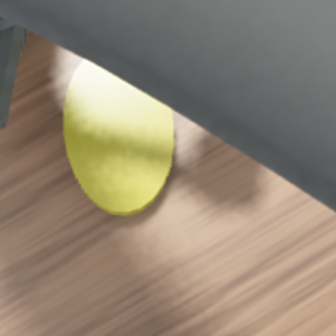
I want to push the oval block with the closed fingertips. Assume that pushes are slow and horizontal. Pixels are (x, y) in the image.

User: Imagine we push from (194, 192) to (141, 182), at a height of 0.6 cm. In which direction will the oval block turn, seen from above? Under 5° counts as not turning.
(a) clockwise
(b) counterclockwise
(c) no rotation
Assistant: a

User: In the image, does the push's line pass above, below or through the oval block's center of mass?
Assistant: Below it

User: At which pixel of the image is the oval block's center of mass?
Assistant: (119, 130)

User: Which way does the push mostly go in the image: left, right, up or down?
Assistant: left
